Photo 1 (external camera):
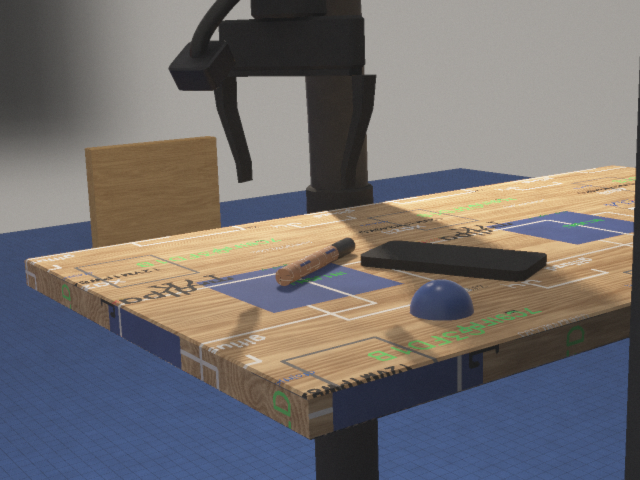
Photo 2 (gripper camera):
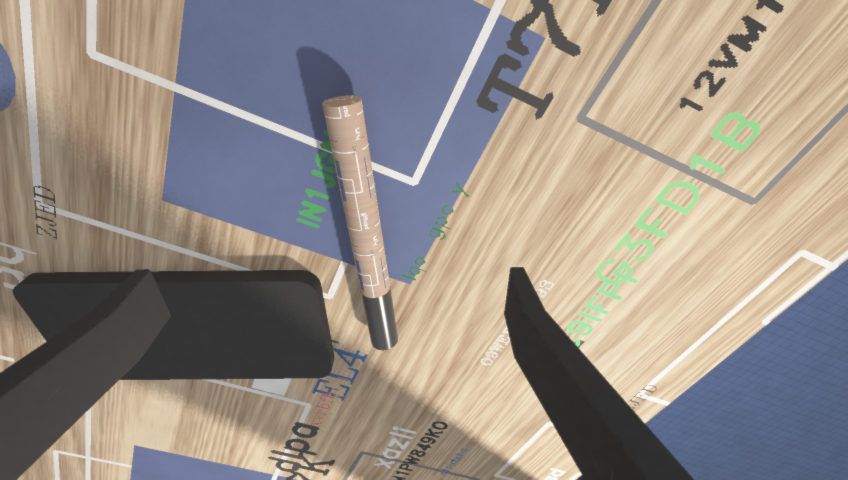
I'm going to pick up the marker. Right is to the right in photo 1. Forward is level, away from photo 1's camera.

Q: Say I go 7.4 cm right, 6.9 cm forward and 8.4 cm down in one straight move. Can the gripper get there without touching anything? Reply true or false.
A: false
